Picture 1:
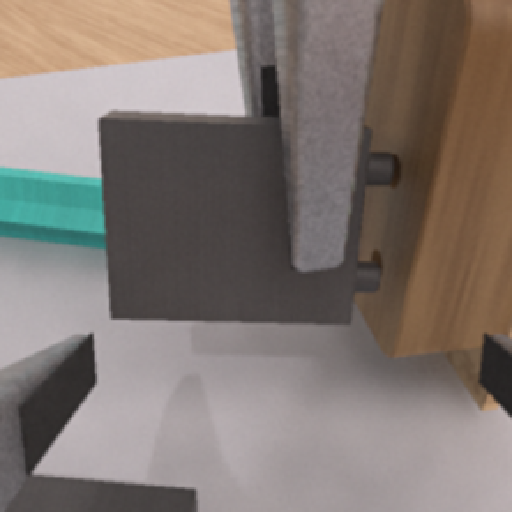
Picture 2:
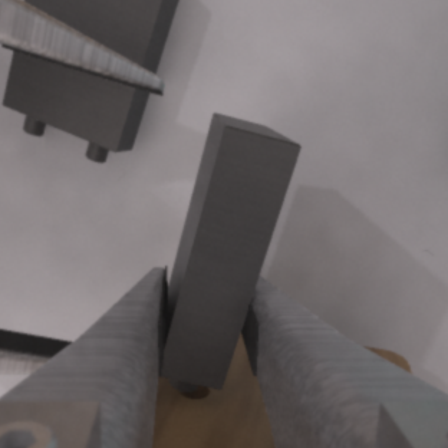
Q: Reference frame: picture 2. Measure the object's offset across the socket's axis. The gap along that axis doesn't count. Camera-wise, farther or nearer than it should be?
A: Nearer
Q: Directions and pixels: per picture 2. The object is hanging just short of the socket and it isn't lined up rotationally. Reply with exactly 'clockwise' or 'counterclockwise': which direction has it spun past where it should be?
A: counterclockwise
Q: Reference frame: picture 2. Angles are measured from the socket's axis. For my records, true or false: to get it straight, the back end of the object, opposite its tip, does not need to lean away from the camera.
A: False
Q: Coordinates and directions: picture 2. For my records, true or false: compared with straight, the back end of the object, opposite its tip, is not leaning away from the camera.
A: True
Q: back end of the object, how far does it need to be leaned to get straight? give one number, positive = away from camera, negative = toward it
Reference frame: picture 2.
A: +3°
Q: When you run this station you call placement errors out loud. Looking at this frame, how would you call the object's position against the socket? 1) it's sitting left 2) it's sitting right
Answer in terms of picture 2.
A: 1
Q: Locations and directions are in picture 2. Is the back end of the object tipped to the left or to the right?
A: right
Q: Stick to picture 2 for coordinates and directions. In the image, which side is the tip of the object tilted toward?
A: Left
